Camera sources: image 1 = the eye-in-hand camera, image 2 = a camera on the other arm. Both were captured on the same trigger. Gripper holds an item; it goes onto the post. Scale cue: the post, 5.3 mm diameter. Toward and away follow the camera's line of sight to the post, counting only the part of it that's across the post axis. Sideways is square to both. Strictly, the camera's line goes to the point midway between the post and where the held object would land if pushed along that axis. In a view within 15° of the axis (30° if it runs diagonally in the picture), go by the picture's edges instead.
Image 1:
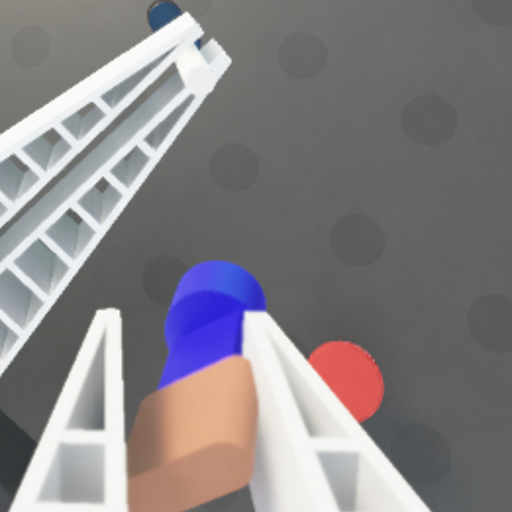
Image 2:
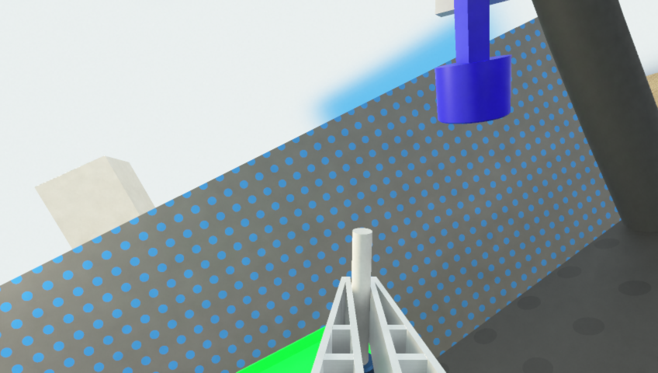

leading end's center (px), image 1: (220, 302)
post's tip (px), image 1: (200, 80)
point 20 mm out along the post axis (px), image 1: (215, 107)
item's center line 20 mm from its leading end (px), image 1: (204, 374)
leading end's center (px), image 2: (472, 116)
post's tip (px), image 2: (362, 231)
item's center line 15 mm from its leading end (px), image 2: (470, 33)
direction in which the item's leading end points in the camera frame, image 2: [0.17, 0.93, 0.34]
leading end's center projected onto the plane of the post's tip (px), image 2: (460, 259)
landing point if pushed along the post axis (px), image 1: (197, 224)
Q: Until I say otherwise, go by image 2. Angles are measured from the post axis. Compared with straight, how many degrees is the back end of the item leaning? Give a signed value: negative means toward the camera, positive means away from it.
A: -11°
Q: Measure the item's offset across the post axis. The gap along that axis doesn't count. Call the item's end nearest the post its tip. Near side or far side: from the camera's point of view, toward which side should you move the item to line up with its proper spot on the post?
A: Far side
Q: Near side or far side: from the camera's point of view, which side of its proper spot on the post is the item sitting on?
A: Near side
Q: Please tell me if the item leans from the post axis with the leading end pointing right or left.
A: right
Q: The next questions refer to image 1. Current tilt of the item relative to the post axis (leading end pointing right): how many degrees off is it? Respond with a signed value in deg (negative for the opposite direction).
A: +12
